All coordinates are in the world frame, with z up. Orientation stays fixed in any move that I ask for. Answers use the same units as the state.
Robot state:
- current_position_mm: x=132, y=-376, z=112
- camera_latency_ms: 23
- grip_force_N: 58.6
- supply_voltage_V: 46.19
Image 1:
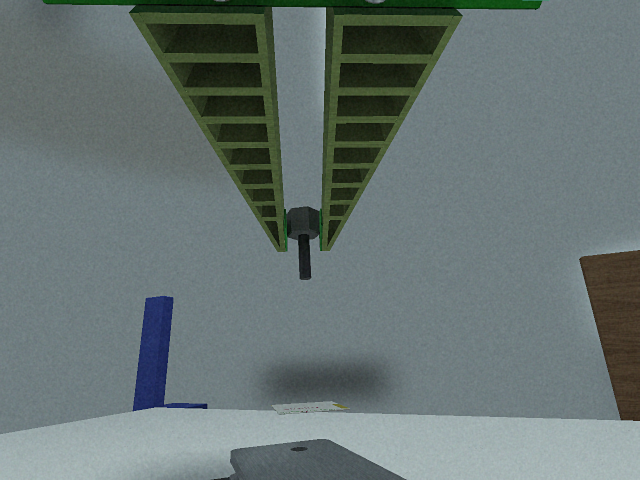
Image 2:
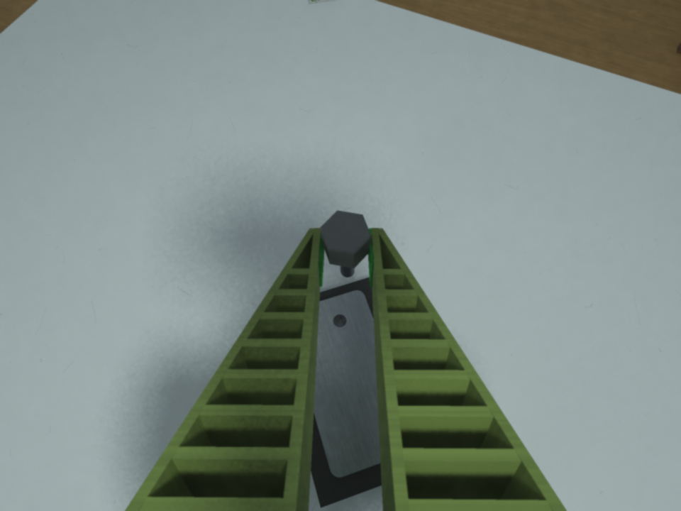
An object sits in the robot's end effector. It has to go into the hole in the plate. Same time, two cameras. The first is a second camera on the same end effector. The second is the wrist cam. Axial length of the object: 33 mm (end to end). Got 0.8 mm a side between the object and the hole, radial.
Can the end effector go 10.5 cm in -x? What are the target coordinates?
x=27, y=-376, z=112
